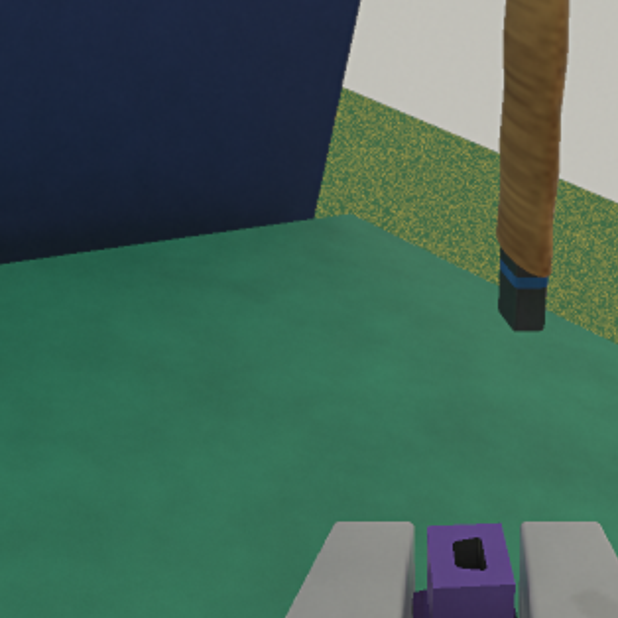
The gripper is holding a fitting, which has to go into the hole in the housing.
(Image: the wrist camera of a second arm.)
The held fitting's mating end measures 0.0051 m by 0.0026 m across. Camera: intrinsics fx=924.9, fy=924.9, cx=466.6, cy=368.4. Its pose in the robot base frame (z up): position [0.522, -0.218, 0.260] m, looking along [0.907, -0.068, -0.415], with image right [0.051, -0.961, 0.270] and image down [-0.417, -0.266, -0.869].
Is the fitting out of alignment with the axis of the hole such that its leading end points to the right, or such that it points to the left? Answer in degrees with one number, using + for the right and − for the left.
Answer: 0
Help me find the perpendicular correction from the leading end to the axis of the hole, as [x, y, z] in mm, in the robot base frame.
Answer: [0.6, 3.8, -1.0]
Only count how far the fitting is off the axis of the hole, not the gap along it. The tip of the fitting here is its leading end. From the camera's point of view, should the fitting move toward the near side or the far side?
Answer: Toward the far side.
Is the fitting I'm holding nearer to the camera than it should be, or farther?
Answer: It's nearer than it should be.
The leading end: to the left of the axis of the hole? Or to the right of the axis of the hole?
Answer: Right
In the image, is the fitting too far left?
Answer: No
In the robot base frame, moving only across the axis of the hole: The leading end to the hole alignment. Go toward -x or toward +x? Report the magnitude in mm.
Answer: 0.6 mm +x
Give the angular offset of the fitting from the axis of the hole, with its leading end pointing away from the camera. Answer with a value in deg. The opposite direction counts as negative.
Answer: 10
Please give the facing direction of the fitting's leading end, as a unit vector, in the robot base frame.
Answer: [0.16, -0.24, -0.96]
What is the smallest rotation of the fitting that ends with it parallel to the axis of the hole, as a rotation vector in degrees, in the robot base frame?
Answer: [0, 9, -2]
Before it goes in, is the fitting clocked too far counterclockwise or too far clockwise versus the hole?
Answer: counterclockwise
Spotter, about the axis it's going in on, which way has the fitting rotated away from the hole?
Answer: Counterclockwise
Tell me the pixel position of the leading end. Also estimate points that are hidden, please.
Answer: (519, 318)
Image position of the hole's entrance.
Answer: (469, 553)
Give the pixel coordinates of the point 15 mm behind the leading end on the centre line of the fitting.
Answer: (528, 147)
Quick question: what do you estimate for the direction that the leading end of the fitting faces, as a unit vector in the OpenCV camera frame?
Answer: [-0.02, 0.83, 0.56]
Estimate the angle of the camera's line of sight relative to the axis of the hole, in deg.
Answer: 54
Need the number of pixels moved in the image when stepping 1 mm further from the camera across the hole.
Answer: 6.2
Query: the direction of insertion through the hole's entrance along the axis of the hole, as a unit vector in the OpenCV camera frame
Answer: [-0.02, 0.91, 0.41]
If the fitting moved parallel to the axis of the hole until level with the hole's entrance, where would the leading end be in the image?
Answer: (509, 559)
